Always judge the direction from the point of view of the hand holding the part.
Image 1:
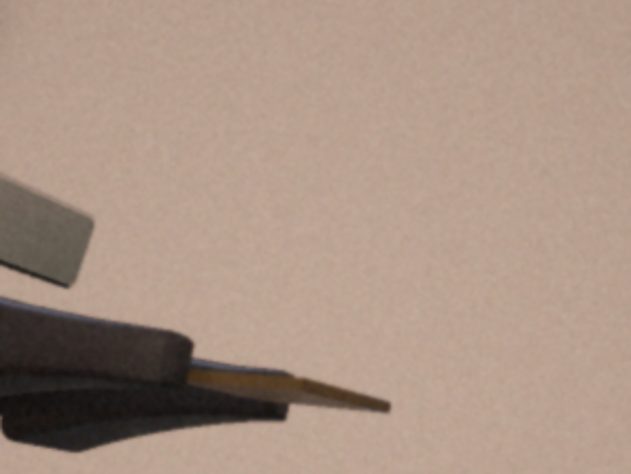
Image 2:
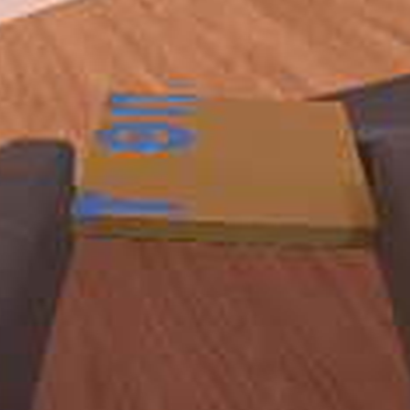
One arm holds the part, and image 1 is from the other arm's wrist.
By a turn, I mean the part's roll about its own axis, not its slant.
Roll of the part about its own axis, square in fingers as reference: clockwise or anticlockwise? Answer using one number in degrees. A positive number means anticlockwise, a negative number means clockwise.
-3
